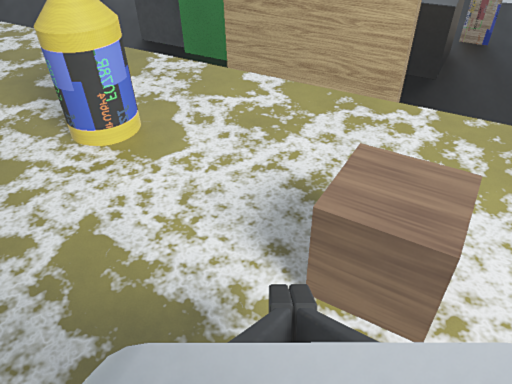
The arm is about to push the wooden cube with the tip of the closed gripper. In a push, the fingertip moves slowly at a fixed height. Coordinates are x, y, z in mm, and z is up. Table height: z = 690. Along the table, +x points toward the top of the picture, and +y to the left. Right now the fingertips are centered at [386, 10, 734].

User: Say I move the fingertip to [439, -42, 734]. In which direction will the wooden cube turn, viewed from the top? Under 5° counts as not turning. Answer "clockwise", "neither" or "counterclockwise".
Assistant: neither

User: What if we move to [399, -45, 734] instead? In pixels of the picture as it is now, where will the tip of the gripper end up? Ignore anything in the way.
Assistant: [417, 289]

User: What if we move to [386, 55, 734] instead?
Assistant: [176, 318]
